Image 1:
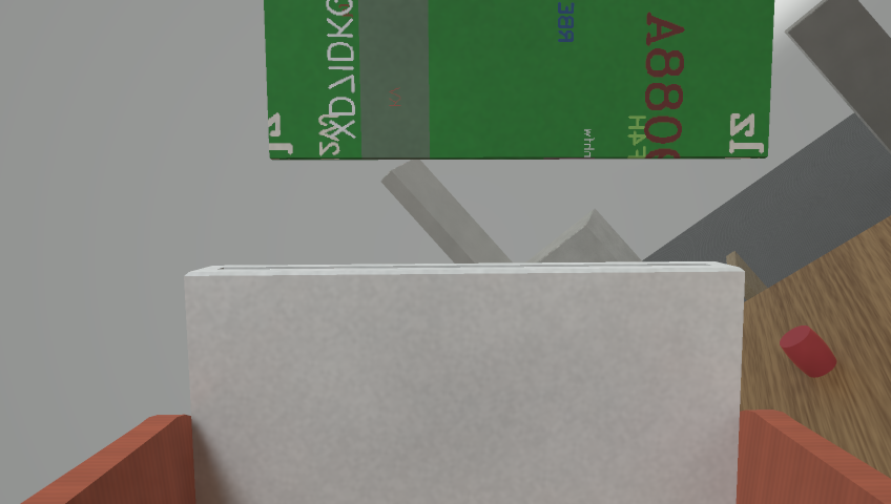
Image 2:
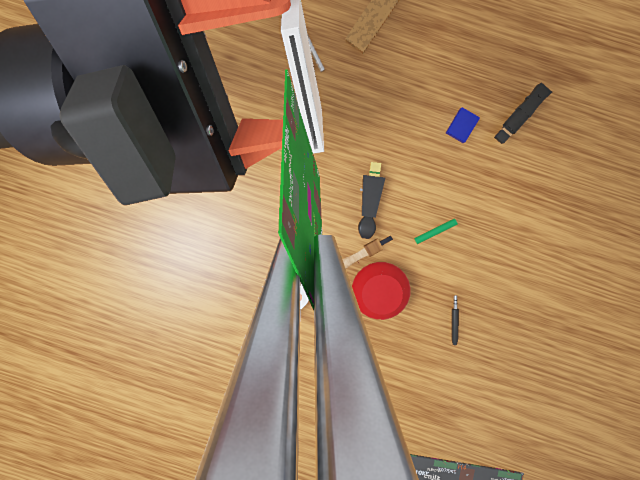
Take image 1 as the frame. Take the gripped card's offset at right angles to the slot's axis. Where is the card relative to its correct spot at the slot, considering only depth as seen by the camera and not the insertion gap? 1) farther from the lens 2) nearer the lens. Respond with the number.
2
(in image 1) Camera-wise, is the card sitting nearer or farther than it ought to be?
nearer
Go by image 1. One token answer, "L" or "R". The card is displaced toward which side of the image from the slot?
R
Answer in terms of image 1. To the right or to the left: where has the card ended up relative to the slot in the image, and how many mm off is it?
To the right, 6.7 mm
